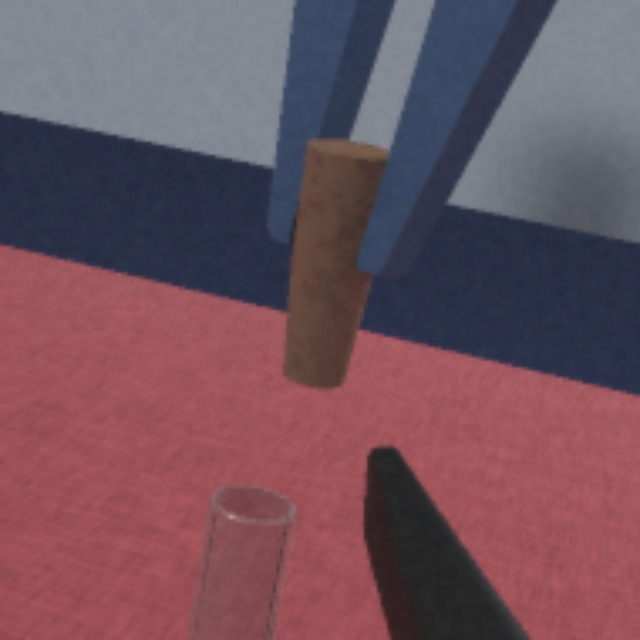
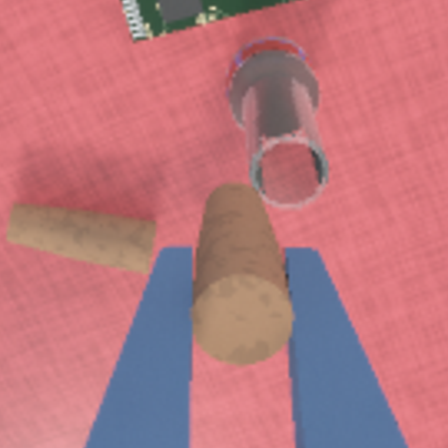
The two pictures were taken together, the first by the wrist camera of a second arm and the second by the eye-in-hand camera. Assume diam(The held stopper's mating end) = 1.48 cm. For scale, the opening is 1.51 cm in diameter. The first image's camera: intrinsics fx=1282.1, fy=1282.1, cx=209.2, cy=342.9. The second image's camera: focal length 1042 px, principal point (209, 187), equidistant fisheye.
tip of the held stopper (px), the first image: (313, 376)
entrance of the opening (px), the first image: (253, 503)
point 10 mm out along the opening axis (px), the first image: (261, 458)
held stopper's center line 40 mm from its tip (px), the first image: (349, 164)
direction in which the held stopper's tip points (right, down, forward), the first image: [-0.13, 0.93, 0.33]
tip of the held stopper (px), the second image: (234, 210)
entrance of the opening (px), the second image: (289, 173)
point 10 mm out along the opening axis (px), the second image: (293, 191)
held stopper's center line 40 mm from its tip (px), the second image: (241, 312)
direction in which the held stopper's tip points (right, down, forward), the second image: [-0.01, -0.37, 0.93]
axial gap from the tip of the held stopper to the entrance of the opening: 33.3 mm
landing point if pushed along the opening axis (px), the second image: (230, 146)
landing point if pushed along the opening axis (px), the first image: (284, 537)
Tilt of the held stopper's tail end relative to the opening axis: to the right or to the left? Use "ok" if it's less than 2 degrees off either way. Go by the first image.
ok
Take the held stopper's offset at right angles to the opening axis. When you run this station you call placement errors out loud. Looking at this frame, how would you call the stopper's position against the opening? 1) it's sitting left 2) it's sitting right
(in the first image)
2
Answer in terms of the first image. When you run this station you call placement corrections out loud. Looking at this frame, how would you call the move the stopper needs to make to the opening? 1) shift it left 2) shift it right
1
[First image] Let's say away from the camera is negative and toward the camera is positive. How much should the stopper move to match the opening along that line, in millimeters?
-12.8 mm
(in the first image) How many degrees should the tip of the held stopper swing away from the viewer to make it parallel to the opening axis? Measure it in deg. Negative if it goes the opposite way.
-1
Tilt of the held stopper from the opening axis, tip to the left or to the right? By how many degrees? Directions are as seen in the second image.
0 degrees
